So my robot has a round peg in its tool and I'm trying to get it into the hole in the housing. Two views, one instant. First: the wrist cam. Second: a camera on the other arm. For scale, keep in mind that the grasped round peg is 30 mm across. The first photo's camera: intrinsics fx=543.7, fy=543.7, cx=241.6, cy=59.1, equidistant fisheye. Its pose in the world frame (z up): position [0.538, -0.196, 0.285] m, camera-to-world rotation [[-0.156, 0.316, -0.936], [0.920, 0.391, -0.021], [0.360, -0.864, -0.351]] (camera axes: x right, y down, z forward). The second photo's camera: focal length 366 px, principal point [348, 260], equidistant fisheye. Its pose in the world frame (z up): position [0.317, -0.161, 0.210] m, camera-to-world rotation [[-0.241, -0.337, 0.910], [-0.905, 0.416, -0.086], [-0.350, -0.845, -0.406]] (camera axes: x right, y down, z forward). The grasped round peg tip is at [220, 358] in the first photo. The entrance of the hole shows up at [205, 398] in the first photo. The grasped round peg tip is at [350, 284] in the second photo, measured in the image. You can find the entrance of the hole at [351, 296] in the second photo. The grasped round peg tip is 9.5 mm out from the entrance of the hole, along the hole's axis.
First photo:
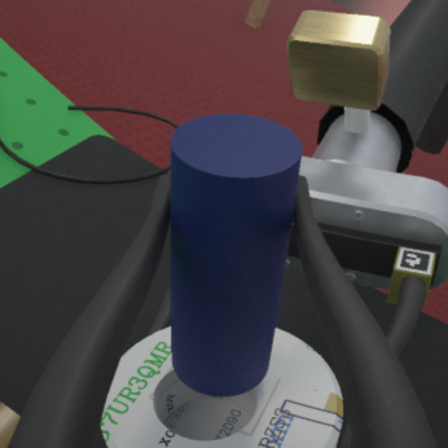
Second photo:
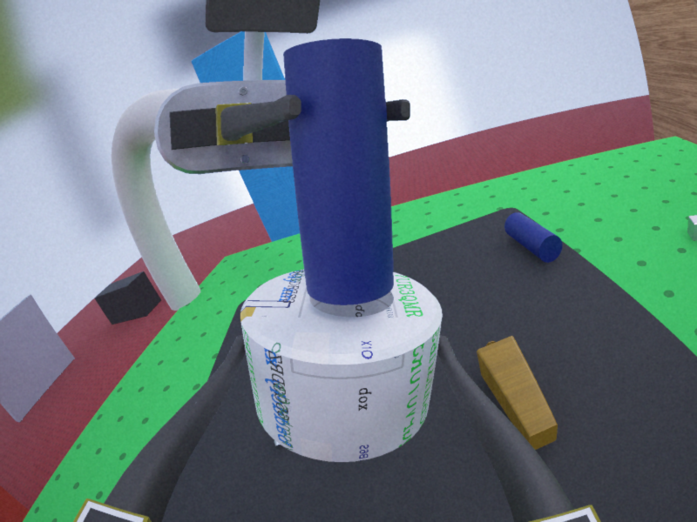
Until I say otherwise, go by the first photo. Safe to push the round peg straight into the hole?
Not yet. Swing the round peg's tail end 4 degrees to the left, pivoting on its tip. Move the round peg 5.3 mm to the left and 8.8 mm nearer to the camera. Then slide it straight in.
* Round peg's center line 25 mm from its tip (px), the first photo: [224, 304]
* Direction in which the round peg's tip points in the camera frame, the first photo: [-0.07, 0.94, 0.34]
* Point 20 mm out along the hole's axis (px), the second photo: [351, 246]
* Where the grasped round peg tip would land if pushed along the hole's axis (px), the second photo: [350, 309]
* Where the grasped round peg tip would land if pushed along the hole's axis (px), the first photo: [221, 376]
